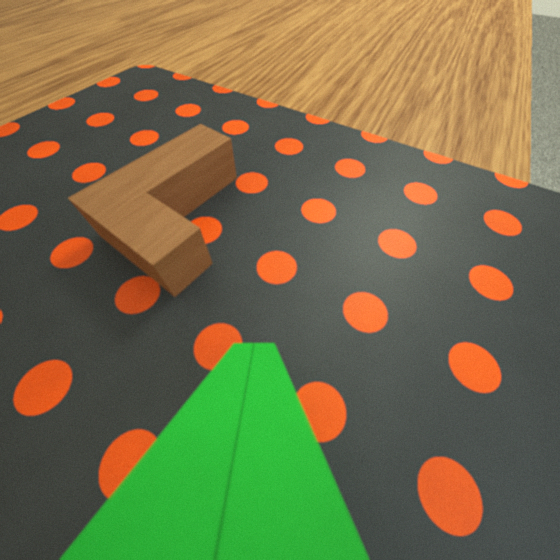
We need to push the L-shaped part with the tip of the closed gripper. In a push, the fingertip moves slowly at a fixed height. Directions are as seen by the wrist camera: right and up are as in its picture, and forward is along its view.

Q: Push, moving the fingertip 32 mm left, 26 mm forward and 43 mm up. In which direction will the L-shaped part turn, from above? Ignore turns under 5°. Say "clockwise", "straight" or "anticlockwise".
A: straight

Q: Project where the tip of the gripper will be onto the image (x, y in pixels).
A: (190, 244)

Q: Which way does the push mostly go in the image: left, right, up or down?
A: up

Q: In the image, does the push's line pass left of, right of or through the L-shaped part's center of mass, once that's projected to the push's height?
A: Through it

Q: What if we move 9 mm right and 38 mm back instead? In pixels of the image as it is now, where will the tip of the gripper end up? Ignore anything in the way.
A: (278, 406)

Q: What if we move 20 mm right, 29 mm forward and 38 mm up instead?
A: (302, 256)

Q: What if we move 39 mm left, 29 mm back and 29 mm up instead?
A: (82, 269)

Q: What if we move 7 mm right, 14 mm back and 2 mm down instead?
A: (272, 374)
